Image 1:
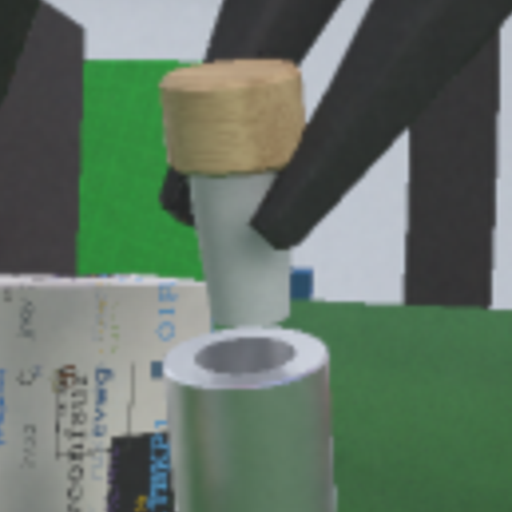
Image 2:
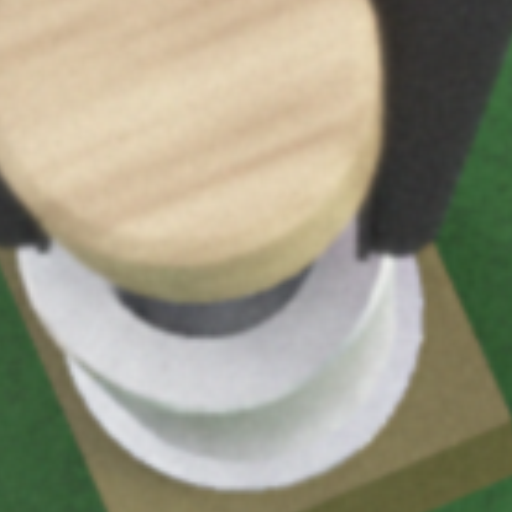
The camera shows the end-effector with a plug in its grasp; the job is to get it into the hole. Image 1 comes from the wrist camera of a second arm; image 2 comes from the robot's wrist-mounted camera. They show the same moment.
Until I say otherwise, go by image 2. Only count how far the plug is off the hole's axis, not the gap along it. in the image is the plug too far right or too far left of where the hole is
too far right
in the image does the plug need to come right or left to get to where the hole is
left
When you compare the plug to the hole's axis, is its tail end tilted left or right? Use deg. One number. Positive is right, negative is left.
0
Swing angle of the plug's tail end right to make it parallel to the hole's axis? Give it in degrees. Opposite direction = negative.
0
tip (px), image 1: (250, 314)
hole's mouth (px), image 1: (244, 355)
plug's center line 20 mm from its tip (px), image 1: (239, 172)
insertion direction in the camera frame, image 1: [0.12, 0.95, 0.30]
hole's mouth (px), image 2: (204, 225)
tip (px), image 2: (228, 206)
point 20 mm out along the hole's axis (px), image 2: (173, 155)
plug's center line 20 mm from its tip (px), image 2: (198, 128)
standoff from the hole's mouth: 6.5 mm
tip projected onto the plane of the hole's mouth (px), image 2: (235, 226)
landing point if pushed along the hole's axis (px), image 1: (253, 358)
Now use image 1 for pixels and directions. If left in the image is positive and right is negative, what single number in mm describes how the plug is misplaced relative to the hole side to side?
-1.2 mm
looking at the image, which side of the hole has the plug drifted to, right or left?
right
